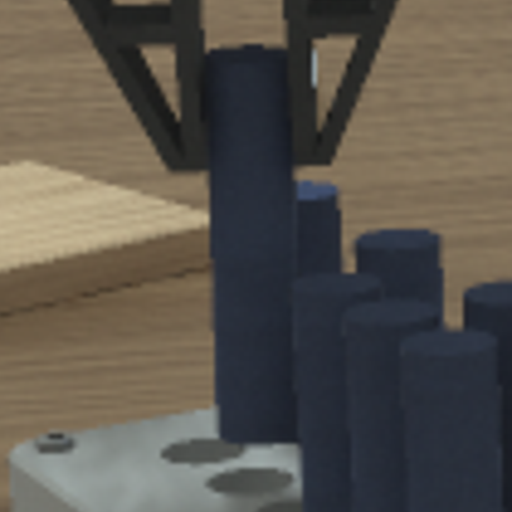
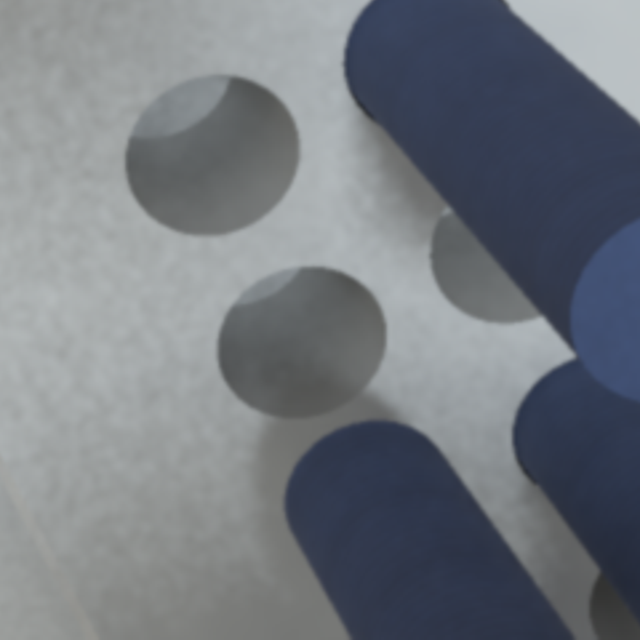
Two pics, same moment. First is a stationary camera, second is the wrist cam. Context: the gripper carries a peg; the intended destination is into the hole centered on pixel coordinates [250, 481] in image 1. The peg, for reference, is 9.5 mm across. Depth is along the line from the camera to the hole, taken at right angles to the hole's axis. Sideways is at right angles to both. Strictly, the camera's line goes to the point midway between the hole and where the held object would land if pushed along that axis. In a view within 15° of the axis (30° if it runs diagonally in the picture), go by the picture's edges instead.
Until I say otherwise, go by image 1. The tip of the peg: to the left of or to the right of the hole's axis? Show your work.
Tip at (259, 433), hole at (250, 481)
Gap along the axis ≈ 7.2 mm
Pushed straight in, it lands at (263, 495)
Its miss has a component of 12.7 px to the right
Scale that way ≈ 9.02 px/mm
Offset = 12.7 / 9.02 = 1.4 mm
So: Right

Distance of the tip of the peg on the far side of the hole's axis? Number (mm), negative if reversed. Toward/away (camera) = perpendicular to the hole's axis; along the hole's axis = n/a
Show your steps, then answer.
Image 1: tip at (259, 433), hole at (250, 481)
Image 2: tip at (367, 494), hole at (302, 343)
Let g be the gap along the axis, d the offset away from image 1's camera, and s the offset to the right in image 1
s ≈ 1.4 mm
In image 1 it looks 5.2 mm out along the axis: 0.95 g + 0.3 d = 5.2
In image 2 it looks 8.7 mm out along the axis: 0.56 g - 0.74 d + 0.38 s = 8.7
Solving: g = 7.2 mm, d = -5.6 mm
So: -5.6

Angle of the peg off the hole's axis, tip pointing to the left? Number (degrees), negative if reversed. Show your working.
Tip at (259, 433)
30 mm back along its center line: (251, 167)
If it were straight, that would be at (244, 167)
The difference has a component of 7.3 px to the right
At about 9.3 px/mm, that's 7.3 / 9.3 = 0.8 mm
Its rear end leans asin(0.8 / 30) = 2° that way, so its tip points to the left
So: 2
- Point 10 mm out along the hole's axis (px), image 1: (244, 395)
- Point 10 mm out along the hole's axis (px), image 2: (359, 437)
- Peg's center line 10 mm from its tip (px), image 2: (439, 607)
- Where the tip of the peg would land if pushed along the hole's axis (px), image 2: (326, 424)
